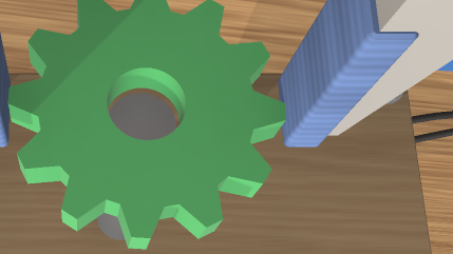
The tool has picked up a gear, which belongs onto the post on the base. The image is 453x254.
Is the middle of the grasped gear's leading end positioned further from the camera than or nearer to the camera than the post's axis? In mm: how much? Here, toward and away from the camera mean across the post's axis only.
Nearer, 0.1 mm
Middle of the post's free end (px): (141, 124)
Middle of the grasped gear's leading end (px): (142, 121)
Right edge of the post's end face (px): (175, 132)
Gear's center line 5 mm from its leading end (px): (145, 109)
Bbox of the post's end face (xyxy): [106, 93, 176, 157]
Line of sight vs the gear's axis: 23.6 degrees
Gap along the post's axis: 1.7 mm
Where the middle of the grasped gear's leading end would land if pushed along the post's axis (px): (141, 125)
